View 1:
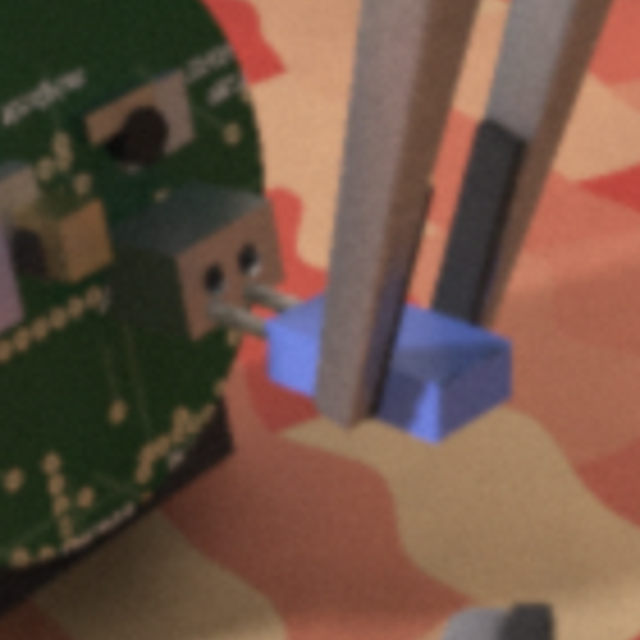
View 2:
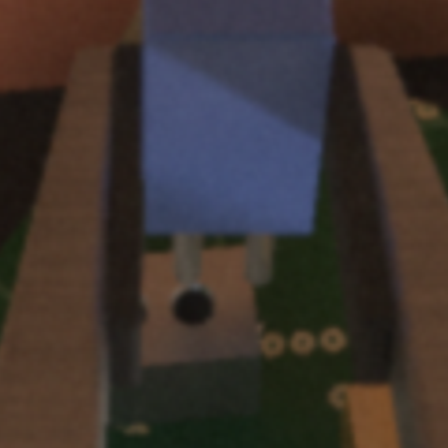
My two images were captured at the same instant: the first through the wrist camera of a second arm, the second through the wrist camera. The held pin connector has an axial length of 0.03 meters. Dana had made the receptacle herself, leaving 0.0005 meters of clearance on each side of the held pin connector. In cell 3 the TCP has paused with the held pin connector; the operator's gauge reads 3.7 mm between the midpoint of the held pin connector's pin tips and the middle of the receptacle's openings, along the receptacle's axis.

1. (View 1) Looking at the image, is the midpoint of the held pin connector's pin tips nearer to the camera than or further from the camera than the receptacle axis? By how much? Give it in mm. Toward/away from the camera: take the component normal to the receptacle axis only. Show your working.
View 1: tip at (230, 300), receptacle at (232, 269)
View 2: tip at (222, 273), receptacle at (159, 307)
Let g be the gap along the axis, d the offset away from view 1's camera, and s the offset downward in view 1
s ≈ 3.0 mm
In view 1 it looks 0.5 mm out along the axis: 0.77 g + 0.64 d = 0.5
In view 2 it looks 4.7 mm across the axis (right is positive): -0.84 d + 0.54 s = 4.7
Solving: g = 3.7 mm, d = -3.7 mm
=> 3.7 mm nearer
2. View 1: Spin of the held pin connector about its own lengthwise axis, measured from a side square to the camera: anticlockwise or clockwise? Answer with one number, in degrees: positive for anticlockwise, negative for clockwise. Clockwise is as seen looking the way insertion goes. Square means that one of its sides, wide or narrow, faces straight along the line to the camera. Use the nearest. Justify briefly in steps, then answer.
Across its tip, its midline runs from (229, 291) to (230, 309)
Square to the camera, that would run from (233, 291) to (226, 309)
So it's rolled about 34° anticlockwise
=> 34
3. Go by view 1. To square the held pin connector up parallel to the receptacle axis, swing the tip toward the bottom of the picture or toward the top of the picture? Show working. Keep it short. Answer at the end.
Tip at (230, 300)
30 mm back along its center line: (476, 392)
If it were straight, that would be at (481, 365)
The difference has a component of 26.8 px toward the bottom of the picture
At about 10.97 px/mm, that's 26.8 / 10.97 = 2.4 mm
Its back end leans asin(2.4 / 30) = 5° that way, so its tip points toward the top of the picture
=> Down
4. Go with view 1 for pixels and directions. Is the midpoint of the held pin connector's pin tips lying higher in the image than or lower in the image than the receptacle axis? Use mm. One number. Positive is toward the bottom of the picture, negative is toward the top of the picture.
3.0
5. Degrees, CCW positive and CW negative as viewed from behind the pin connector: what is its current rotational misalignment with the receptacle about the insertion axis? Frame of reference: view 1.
-4°
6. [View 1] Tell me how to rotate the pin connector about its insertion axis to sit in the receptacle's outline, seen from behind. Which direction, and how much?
Counterclockwise, 4 degrees
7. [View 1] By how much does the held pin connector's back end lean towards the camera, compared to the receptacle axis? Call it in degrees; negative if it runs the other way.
-1
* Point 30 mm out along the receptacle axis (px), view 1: (479, 331)
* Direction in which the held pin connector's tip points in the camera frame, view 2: [0.00, 0.67, 0.74]
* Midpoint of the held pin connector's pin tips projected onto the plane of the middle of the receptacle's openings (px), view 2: (222, 297)
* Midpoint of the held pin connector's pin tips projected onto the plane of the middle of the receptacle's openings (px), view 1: (201, 293)
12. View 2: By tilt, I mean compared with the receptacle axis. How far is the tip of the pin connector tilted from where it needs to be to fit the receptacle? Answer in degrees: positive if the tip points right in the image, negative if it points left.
-2°
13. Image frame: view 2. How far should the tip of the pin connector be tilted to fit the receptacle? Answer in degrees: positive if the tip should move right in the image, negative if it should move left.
+2°
